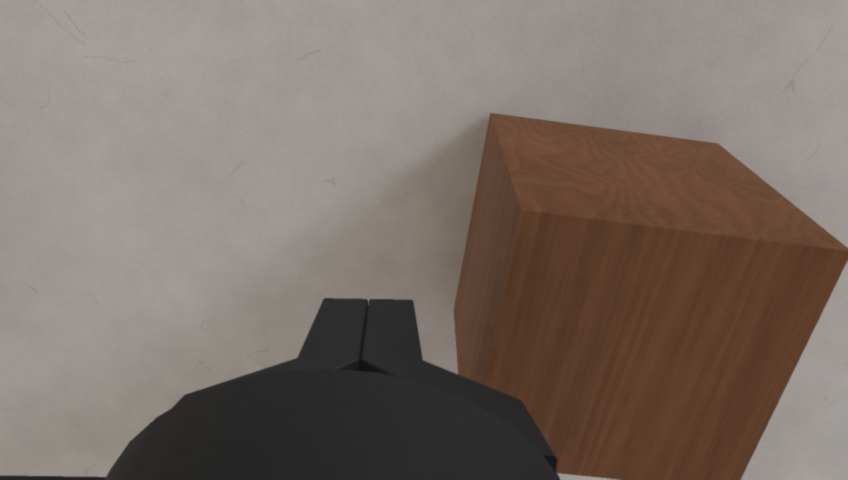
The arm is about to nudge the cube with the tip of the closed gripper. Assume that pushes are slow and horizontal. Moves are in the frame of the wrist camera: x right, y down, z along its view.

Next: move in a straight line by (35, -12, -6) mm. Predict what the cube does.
It slides, and turns clockwise by about 15° (seen from above).

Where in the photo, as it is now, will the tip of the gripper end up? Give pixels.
(540, 276)

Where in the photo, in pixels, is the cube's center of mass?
(603, 288)

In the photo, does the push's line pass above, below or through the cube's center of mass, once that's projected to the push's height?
Above it
